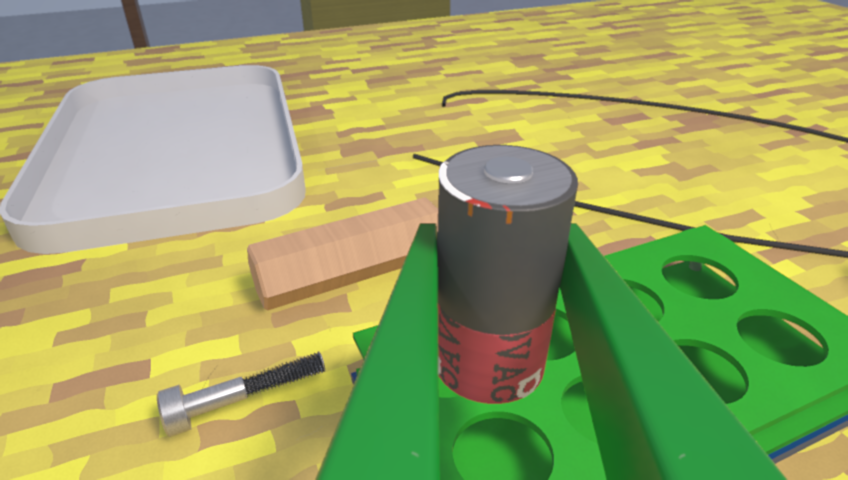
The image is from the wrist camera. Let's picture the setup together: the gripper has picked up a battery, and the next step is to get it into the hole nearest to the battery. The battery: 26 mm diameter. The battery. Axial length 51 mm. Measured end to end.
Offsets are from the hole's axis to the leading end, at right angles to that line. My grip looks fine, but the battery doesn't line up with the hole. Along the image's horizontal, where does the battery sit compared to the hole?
To the left of it.
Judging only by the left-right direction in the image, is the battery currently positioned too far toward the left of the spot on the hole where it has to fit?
Yes
